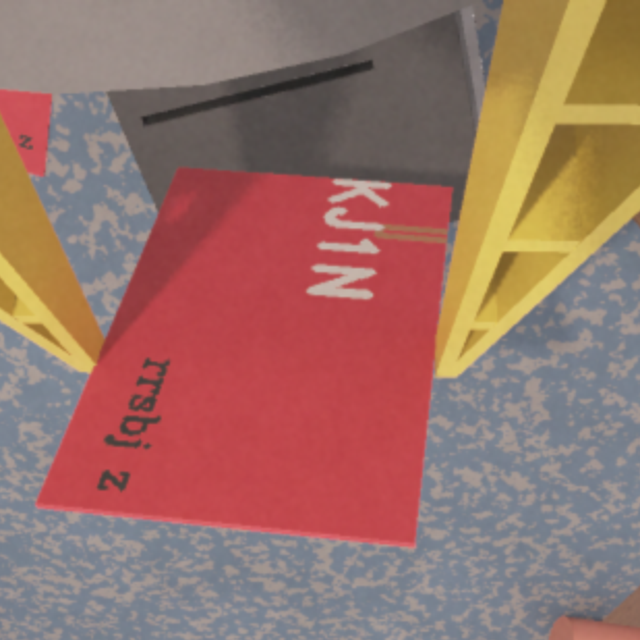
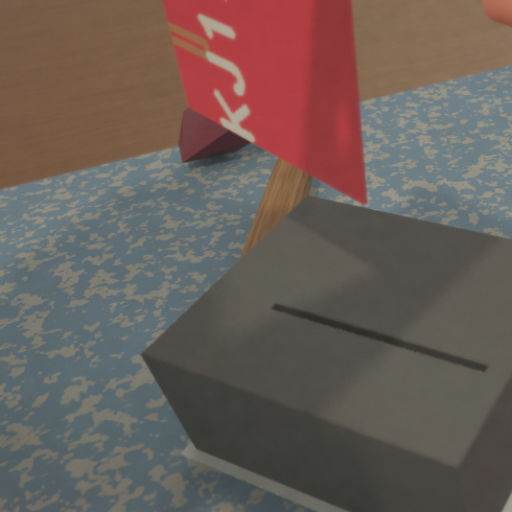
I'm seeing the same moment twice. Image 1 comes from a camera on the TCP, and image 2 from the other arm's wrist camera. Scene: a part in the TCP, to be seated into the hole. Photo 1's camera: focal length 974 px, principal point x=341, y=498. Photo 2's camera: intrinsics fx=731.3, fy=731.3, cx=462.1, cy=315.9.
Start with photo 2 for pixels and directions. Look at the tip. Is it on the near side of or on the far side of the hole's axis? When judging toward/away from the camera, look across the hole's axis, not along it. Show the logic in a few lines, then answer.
Photo 2: tip at x=270, y=151, hole at x=372, y=334
Photo 1: tip at x=313, y=178, hole at x=254, y=94
Let g be the gap along the axis, d the offset away from photo 2's camera, and s the offset to the right in photo 2
s ≈ -9.4 mm
In photo 2 it looks 39.0 mm out along the axis: 0.73 g + 0.68 d + 0.03 s = 39.0
In photo 1 it looks 15.4 mm across the axis (right is positive): 0.98 d - 0.2 s = 15.4
Solving: g = 41.0 mm, d = 13.8 mm
So: far side
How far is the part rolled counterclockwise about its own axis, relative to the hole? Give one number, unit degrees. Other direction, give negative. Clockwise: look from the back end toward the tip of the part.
-15
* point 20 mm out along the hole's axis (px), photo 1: x=242, y=133
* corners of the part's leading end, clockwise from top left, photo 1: x=185, y=166, x=445, y=186, x=445, y=190, x=185, y=171
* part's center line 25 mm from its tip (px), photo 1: x=293, y=257
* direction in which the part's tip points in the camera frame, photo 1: [0.13, -0.77, 0.63]
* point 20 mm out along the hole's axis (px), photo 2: x=353, y=264
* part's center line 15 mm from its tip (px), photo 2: x=257, y=76
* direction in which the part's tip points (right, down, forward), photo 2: [-0.02, 0.75, 0.67]
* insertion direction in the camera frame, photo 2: [0.10, 0.72, 0.68]
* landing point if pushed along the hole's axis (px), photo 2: x=320, y=307
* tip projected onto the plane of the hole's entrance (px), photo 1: x=328, y=92
